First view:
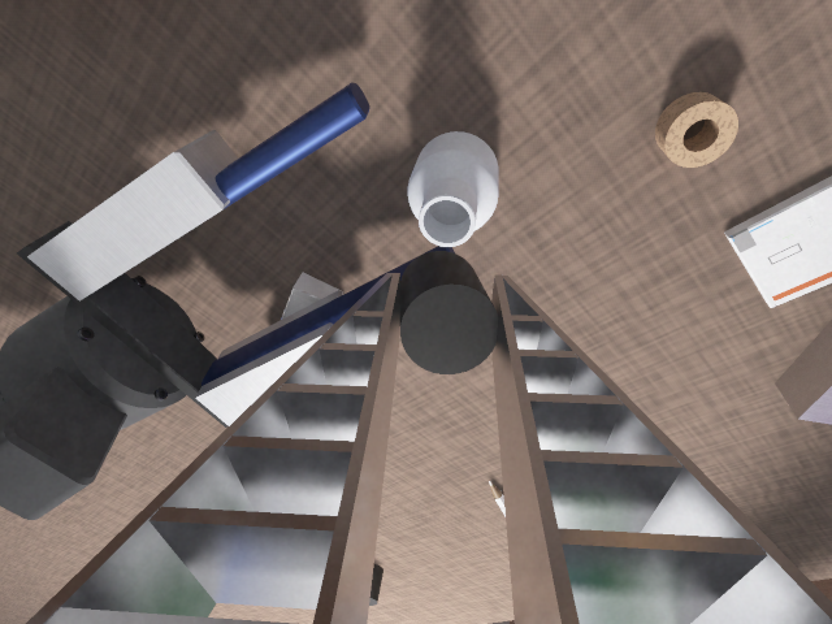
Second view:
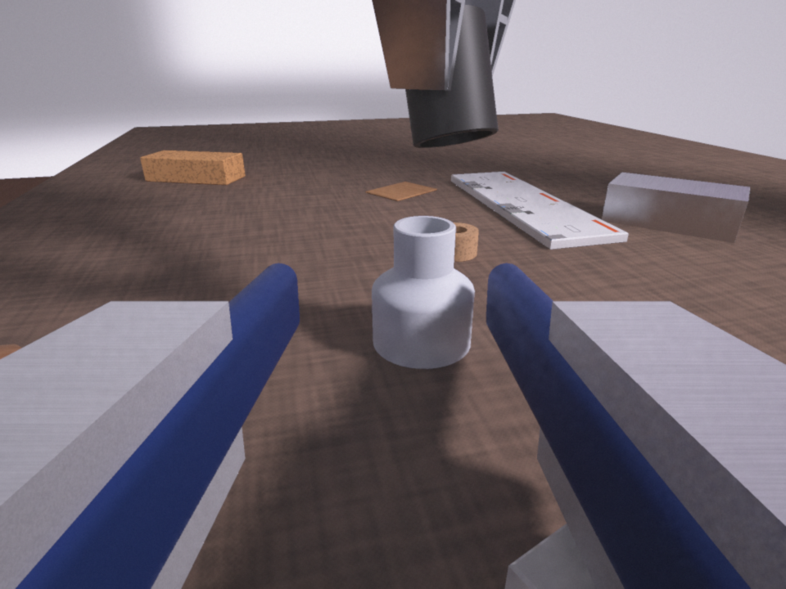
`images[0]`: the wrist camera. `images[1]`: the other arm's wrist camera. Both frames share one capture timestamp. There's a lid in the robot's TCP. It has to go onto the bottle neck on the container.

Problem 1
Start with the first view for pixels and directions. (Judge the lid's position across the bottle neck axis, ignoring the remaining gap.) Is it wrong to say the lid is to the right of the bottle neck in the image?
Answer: No

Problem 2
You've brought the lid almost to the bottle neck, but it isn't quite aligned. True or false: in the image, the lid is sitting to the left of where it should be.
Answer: False

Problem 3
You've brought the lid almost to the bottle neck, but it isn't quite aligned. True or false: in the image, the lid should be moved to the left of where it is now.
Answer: True

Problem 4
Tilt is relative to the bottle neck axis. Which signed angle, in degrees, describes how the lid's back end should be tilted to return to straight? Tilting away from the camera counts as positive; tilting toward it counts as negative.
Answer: +18°

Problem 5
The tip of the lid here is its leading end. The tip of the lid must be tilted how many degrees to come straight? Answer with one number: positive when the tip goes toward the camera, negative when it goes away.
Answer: +18°

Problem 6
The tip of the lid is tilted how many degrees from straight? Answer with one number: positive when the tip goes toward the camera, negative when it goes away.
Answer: -18°

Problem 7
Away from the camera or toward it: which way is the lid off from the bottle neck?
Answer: away

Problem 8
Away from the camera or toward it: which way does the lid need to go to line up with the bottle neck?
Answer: toward

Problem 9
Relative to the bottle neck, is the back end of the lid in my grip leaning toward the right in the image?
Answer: Yes

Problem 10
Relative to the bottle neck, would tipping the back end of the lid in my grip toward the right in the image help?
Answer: No

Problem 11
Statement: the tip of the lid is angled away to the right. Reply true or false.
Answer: false
